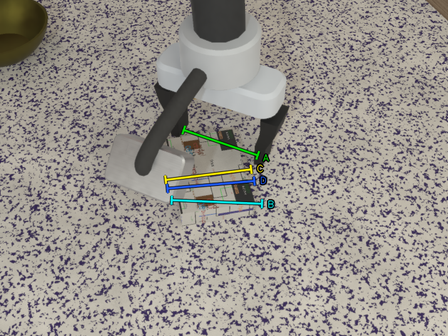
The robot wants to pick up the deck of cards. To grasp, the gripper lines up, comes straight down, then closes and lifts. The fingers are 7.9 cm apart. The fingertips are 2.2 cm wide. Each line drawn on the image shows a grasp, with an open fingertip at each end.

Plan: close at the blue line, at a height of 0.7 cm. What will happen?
It's held firmly, and lifts cleanly.
